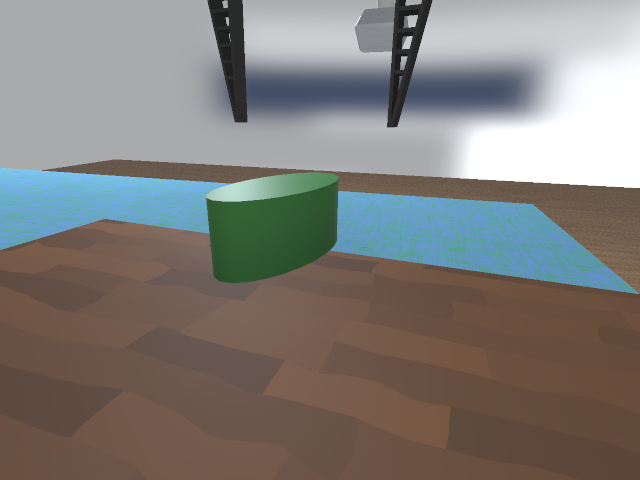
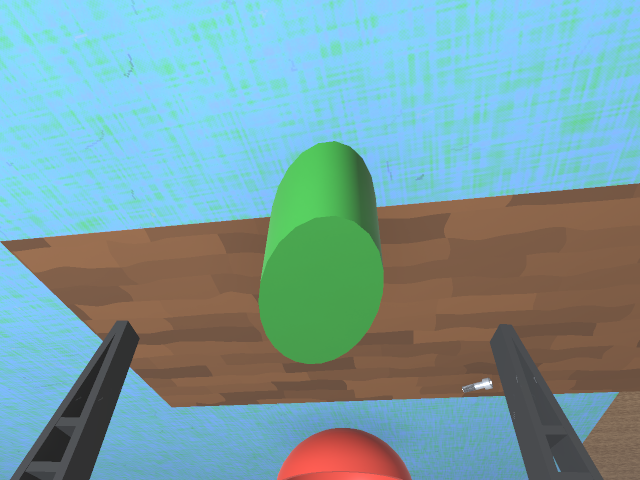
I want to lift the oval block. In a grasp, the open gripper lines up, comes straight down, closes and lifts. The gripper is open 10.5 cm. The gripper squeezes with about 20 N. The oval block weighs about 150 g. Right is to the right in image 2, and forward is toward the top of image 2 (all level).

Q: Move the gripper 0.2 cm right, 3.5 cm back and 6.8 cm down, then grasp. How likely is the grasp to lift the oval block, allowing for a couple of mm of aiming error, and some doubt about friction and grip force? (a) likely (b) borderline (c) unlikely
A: a

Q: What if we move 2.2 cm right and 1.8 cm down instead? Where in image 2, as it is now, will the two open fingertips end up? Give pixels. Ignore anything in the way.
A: [220, 282] and [549, 284]

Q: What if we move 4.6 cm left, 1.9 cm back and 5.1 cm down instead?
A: [79, 243] and [332, 245]

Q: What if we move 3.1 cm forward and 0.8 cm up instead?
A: [78, 288] and [546, 291]

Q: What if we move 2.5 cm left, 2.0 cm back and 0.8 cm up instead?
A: [68, 383] and [400, 388]

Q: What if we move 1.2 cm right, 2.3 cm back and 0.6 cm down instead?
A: [196, 349] and [505, 353]

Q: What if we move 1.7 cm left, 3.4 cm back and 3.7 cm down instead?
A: [151, 294] and [403, 296]

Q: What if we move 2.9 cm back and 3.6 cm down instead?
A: [187, 288] and [447, 290]

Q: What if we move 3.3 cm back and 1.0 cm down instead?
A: [173, 351] and [458, 355]
